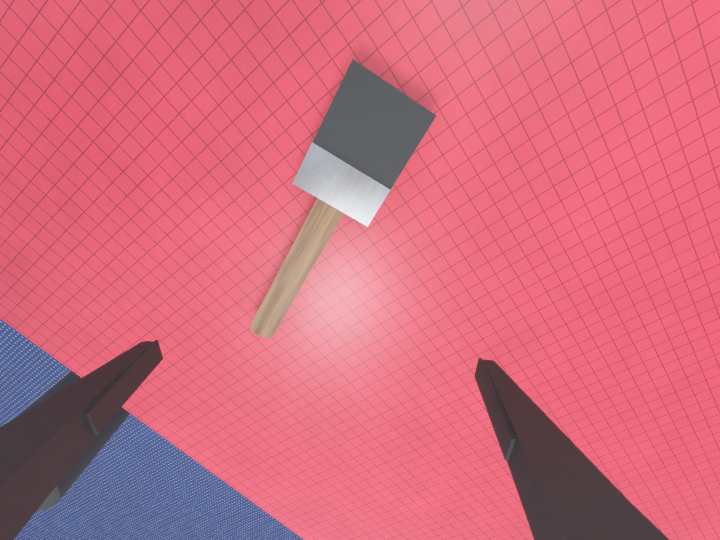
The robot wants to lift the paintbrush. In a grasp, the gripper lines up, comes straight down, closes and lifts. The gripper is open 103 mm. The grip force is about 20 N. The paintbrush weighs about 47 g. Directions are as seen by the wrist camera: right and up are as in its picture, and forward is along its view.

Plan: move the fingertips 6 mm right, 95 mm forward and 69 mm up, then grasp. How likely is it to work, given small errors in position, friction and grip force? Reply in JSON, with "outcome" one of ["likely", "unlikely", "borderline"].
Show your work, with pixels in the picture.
Open fingertips: [263, 200] and [431, 207]
Their height above the table: 7 mm
Way in: clear.
The fingers overlap it by 6 mm from their tips.
Width at the pads: 42 mm
Once gripped, the pads press on it about 25° from head-on.
Weight: about 47 g
Center of mass: [332, 202], 7 mm horizontally from the middle of where it's gripped
The pads can hold that.
Answer: {"outcome": "likely"}
